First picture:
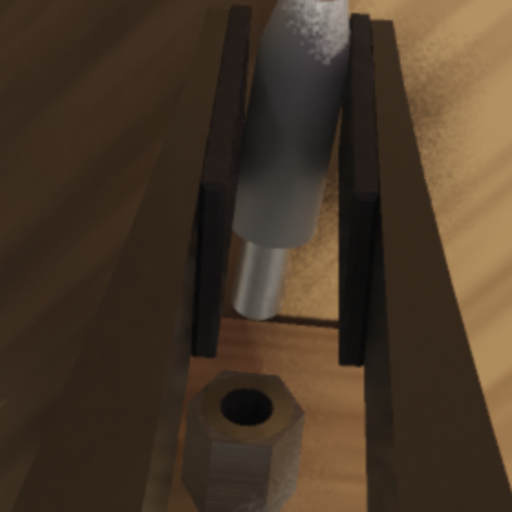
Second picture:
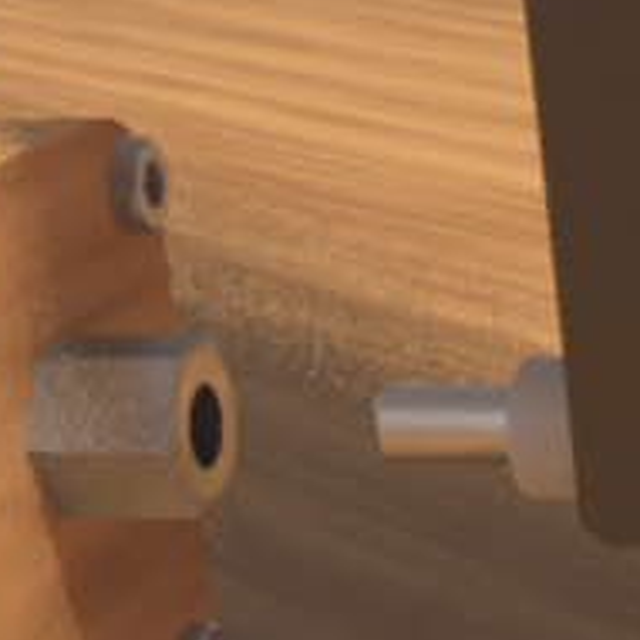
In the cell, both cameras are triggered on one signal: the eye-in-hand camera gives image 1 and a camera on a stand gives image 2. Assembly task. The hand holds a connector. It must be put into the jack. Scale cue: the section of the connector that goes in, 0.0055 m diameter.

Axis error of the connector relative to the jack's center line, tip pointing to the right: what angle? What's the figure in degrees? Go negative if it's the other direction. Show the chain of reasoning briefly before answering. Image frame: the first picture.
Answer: Tip at (255, 308)
30 mm back along its center line: (302, 62)
If it were straight, that would be at (280, 58)
The difference has a component of 22.2 px to the right
At about 9.79 px/mm, that's 22.2 / 9.79 = 2.3 mm
Its back end leans asin(2.3 / 30) = 4° that way, so its tip points to the left
Answer: -4
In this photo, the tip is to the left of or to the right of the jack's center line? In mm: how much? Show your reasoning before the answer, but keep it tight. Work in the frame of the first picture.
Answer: Tip at (255, 308), jack at (246, 407)
Gap along the axis ≈ 12.9 mm
Pushed straight in, it lands at (244, 408)
Its miss has a component of 1.9 px to the left
Scale that way ≈ 9.02 px/mm
Offset = 1.9 / 9.02 = 0.2 mm
Answer: 0.2 mm left
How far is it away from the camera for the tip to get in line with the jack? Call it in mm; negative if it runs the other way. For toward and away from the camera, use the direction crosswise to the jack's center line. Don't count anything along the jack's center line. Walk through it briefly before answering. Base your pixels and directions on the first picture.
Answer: The first picture: tip at (255, 308), jack at (246, 407)
The second picture: tip at (382, 423), jack at (205, 426)
Let g be the gap along the axis, d the offset away from the first picture's camera, and s the offset to the right in the first picture
s ≈ -0.2 mm
In the first picture it looks 9.8 mm out along the axis: 0.76 g + 0.64 d = 9.8
In the second picture it looks -0.2 mm across the axis (down is positive): 0.96 d + 0.28 s = -0.2
Solving: g = 13.0 mm, d = -0.2 mm
Answer: +0.2
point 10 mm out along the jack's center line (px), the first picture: (254, 331)
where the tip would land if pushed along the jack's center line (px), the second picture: (206, 423)
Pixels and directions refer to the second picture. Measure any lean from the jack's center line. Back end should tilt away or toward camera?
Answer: away
